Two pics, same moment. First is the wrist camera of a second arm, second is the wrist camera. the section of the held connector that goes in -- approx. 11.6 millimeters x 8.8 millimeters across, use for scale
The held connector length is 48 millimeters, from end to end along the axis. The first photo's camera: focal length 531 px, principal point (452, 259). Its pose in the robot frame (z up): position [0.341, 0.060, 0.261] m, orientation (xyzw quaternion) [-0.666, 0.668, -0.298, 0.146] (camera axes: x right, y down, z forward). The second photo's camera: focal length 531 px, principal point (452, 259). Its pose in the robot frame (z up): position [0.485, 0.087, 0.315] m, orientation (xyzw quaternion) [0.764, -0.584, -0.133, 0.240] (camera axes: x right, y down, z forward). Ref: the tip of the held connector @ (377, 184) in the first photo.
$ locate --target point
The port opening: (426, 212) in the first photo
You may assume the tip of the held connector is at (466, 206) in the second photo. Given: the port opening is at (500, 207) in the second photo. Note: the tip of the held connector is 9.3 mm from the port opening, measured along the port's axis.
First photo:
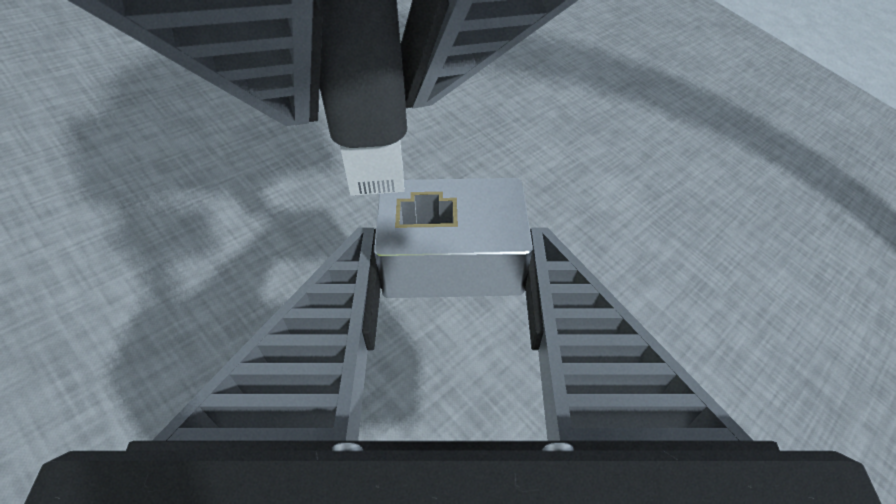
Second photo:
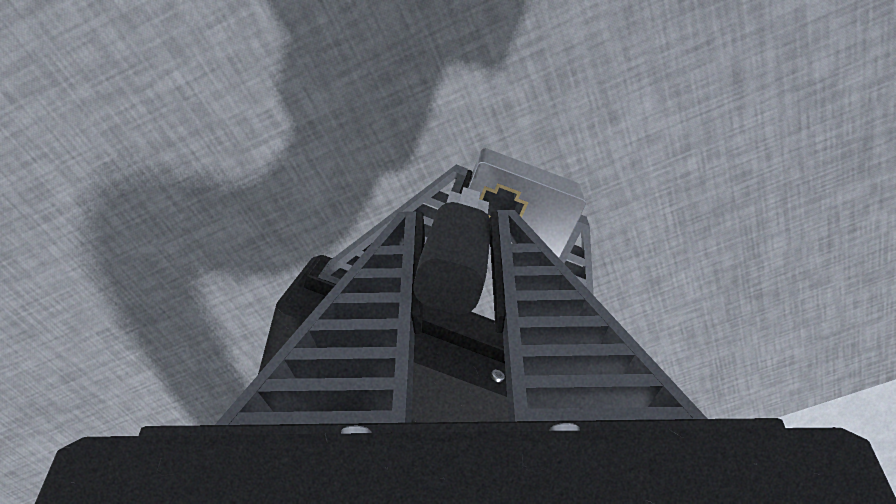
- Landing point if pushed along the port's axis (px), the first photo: (381, 213)
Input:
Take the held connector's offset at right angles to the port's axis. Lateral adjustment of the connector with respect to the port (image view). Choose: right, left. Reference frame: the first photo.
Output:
Right
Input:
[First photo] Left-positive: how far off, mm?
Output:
10.4 mm
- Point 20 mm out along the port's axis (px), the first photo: (422, 144)
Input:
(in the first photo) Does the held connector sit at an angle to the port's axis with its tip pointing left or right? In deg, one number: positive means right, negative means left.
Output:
0
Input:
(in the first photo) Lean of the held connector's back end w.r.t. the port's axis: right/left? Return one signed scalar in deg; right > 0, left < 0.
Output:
0
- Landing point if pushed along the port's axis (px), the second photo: (469, 196)
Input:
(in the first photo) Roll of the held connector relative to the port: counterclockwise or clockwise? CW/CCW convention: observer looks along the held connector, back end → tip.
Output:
Counterclockwise
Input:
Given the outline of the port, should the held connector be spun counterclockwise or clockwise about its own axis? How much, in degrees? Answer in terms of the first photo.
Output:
4° clockwise
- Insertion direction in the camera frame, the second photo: [0.10, -0.44, 0.89]
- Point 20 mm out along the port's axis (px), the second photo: (499, 233)
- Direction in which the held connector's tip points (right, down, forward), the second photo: [0.10, -0.44, 0.89]
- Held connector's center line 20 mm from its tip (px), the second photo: (460, 233)
